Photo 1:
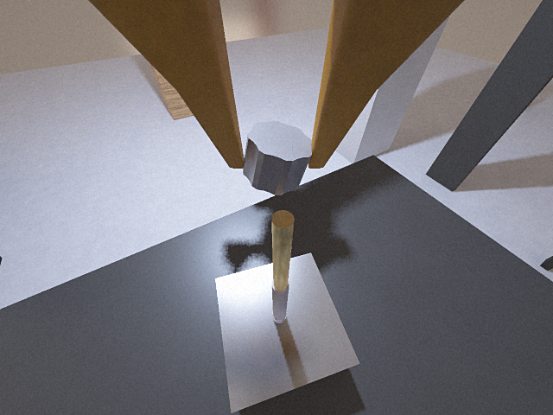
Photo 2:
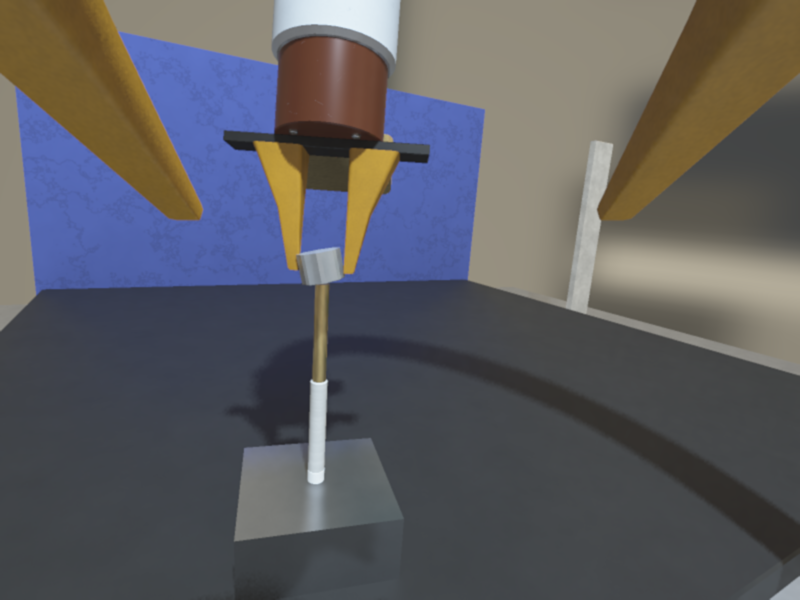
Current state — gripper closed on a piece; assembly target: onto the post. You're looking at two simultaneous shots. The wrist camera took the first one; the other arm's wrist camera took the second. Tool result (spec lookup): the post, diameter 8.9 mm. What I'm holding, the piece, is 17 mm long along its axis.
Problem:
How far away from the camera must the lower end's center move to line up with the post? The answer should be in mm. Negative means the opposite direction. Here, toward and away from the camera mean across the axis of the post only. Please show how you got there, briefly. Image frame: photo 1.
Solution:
Photo 1: lower end at (272, 174), post at (282, 218)
Photo 2: lower end at (323, 280), post at (322, 283)
Let g be the gap along the axis, d the offset away from photo 1's camera, and s the offset to the right in photo 1
s ≈ -4.4 mm
In photo 1 it looks 19.0 mm out along the axis: 0.61 g + 0.79 d + 0.03 s = 19.0
In photo 2 it looks 2.0 mm out along the axis: 0.98 g - 0.18 d + 0.03 s = 2.0
Solving: g = 5.8 mm, d = 19.7 mm
Answer: -19.7

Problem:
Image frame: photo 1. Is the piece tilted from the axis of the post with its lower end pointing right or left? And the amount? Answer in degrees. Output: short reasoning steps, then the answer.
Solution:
Lower end at (272, 174)
10 mm back along its center line: (277, 155)
If it were straight, that would be at (271, 154)
The difference has a component of 5.6 px right
At about 2.54 px/mm, that's 5.6 / 2.54 = 2.2 mm
Its tail end leans asin(2.2 / 10) = 13° that way, so its lower end points left
Answer: 13° left
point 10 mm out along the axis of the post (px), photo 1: (283, 201)
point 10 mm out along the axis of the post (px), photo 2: (322, 268)
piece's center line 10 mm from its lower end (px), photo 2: (320, 263)
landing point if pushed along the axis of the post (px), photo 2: (323, 290)
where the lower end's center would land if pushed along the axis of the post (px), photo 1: (272, 183)

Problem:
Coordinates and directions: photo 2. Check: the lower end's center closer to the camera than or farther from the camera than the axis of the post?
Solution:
closer

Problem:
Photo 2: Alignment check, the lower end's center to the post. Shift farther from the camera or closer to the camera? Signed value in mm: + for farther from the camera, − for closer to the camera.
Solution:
+20.2
